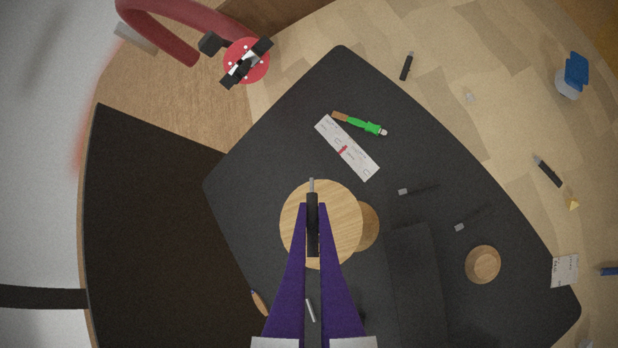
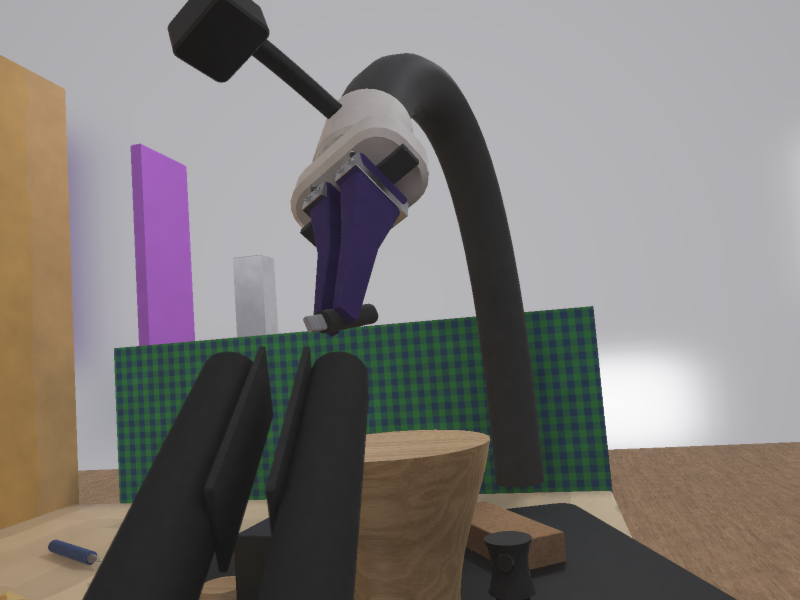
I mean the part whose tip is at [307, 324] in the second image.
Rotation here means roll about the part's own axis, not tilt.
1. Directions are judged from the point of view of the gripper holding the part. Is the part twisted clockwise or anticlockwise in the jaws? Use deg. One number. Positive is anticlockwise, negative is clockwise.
6
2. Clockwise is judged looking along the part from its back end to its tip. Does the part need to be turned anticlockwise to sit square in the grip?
no
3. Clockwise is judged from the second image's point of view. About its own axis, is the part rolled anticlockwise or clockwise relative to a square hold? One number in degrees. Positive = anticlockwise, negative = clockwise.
-6
